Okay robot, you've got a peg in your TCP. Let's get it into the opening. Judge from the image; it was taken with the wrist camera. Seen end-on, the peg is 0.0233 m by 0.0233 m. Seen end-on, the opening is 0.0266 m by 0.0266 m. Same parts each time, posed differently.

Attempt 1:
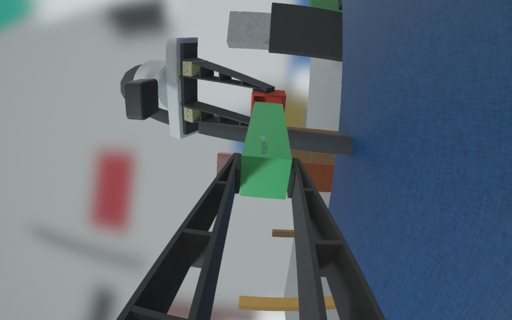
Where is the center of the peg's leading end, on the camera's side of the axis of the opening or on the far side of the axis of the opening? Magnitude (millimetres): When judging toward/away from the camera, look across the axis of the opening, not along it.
0.0 mm
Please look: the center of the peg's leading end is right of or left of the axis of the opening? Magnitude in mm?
0.0 mm
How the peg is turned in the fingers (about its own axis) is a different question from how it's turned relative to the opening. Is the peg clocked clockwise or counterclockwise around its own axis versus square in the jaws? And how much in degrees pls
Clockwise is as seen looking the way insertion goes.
0°
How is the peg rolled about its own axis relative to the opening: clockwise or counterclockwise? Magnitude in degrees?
0°
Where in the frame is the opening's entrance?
[267, 110]

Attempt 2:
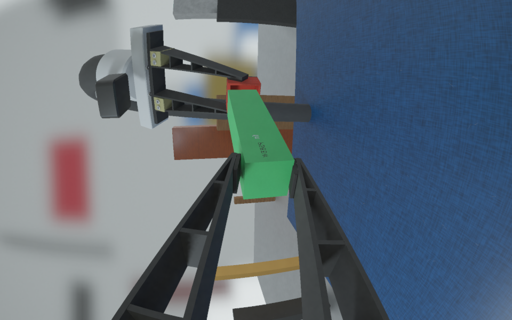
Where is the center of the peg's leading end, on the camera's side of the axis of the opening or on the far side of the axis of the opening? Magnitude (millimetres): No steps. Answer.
camera's side, 8.8 mm
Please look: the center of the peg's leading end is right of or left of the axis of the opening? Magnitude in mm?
left, 2.9 mm
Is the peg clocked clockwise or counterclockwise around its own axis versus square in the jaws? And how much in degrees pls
clockwise, 1°
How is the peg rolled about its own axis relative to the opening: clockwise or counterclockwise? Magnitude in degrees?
counterclockwise, 1°
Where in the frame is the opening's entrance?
[243, 98]

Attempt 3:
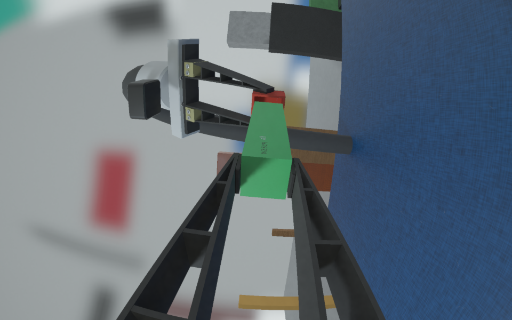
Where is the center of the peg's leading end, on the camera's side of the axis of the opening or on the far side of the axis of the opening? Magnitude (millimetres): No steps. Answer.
camera's side, 2.0 mm
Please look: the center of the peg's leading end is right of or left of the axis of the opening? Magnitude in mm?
right, 0.1 mm
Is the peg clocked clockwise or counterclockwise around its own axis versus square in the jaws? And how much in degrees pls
0°
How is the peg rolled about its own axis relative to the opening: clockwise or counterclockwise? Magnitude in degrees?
0°
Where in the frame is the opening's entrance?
[267, 110]

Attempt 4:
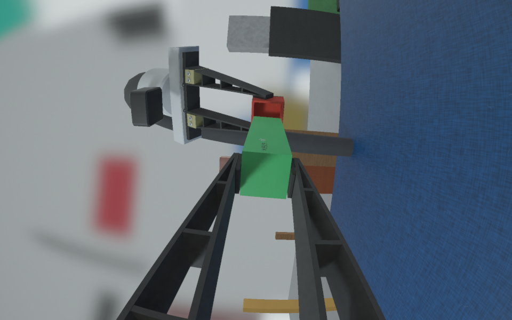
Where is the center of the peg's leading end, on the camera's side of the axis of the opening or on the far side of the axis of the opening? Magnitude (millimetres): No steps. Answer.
far side, 5.0 mm
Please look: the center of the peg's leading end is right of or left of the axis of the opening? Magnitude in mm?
left, 0.5 mm
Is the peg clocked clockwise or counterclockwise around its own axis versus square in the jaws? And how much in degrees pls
0°
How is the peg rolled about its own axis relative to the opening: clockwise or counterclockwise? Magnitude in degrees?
clockwise, 1°
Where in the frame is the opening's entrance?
[267, 116]

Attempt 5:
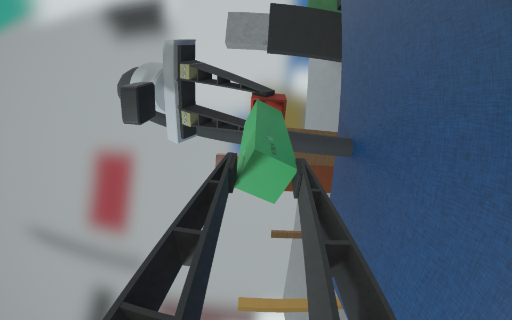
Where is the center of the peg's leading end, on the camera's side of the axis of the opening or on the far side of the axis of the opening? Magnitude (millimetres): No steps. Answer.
camera's side, 0.8 mm
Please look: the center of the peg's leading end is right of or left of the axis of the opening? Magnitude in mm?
left, 3.9 mm
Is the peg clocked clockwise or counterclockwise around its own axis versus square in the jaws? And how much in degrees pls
clockwise, 23°
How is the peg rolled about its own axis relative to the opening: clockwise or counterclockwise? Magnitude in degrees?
clockwise, 23°
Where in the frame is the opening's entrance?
[267, 115]

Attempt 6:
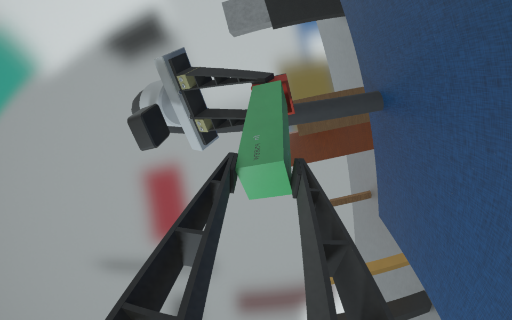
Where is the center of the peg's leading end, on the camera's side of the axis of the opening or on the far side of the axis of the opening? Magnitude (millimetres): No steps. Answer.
camera's side, 5.4 mm
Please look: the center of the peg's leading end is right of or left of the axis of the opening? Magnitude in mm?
left, 2.8 mm
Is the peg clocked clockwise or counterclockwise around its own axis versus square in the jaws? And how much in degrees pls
counterclockwise, 19°
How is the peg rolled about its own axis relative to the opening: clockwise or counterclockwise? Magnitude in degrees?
0°
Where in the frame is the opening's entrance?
[273, 101]

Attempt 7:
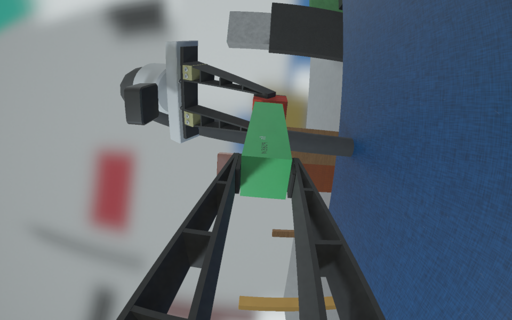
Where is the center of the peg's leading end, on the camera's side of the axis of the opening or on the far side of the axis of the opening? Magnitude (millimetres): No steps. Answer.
camera's side, 4.3 mm
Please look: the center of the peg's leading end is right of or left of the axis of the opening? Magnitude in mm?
left, 1.3 mm
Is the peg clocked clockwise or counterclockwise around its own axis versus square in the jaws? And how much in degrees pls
0°
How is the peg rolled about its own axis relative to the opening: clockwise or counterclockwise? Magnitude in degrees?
0°
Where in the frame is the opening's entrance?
[268, 116]
